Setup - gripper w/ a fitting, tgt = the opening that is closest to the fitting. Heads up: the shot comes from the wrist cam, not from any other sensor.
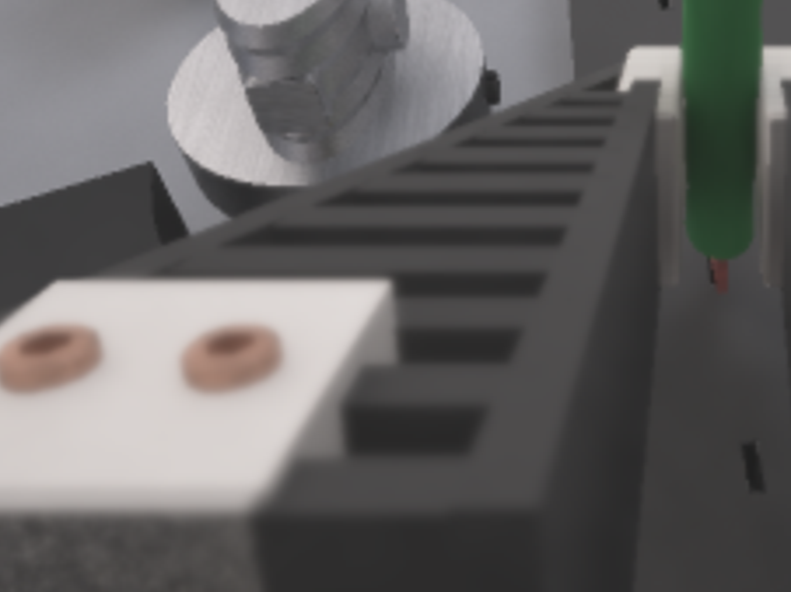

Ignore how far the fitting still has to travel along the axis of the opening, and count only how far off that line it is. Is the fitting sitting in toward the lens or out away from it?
in
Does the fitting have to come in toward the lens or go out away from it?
out
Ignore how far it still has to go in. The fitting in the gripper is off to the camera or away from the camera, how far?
To the camera, 3.0 mm.
